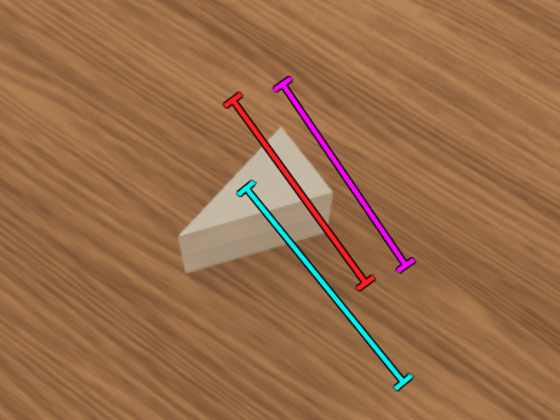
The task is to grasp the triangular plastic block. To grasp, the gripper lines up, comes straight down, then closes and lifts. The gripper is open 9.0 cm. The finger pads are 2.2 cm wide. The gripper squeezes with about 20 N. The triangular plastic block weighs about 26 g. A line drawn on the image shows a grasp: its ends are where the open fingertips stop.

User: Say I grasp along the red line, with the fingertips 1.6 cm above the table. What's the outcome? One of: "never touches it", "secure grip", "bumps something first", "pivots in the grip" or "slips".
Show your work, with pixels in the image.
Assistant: Open fingertips: (232, 100) and (365, 283)
Way in: clear.
The fingers overlap it by 1.8 cm from their tips.
Width at the pads: 3.1 cm
Once gripped, the pads press on it head-on.
Weight: about 26 g
Center of mass: (264, 205), 1.3 cm horizontally from the middle of where it's gripped
The pads can hold that.
Answer: secure grip
